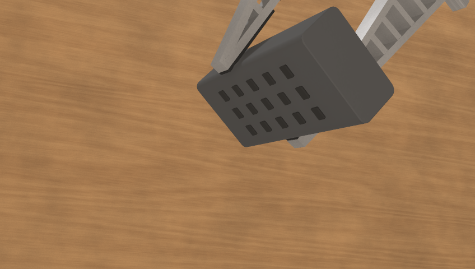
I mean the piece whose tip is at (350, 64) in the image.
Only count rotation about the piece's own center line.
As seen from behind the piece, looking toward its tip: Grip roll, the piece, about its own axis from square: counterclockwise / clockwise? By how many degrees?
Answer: 9° counterclockwise
